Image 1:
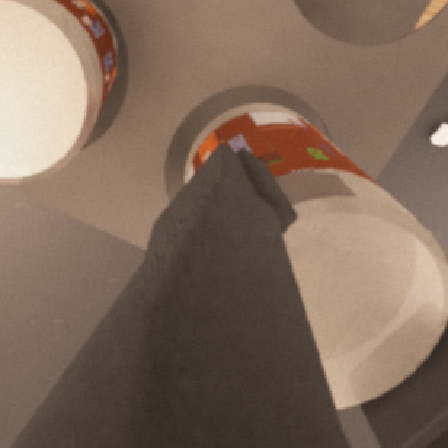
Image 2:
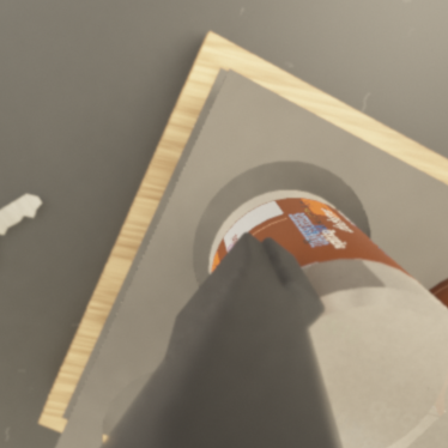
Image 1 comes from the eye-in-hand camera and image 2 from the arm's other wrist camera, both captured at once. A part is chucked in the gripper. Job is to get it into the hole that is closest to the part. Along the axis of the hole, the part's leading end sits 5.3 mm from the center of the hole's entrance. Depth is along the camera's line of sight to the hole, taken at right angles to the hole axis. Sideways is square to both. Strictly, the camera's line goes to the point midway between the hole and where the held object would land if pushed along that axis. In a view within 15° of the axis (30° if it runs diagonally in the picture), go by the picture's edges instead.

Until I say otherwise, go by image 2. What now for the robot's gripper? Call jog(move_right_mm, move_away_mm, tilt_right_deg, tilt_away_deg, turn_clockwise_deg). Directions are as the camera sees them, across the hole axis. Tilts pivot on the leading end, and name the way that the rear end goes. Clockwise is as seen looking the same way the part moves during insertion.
jog(1.2, -0.7, 0, 0, 0)
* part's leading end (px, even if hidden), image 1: (254, 173)
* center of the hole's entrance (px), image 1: (248, 172)
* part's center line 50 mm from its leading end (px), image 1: (288, 238)
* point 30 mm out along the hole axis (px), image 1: (265, 204)
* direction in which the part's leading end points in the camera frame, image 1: [0.01, -0.44, 0.90]
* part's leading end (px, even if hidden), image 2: (281, 263)
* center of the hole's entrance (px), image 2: (281, 253)
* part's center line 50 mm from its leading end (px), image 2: (316, 331)
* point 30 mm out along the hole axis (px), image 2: (299, 287)
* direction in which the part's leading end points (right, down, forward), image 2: [0.01, -0.44, 0.90]
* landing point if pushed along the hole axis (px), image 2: (278, 258)
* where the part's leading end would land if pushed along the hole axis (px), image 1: (251, 168)
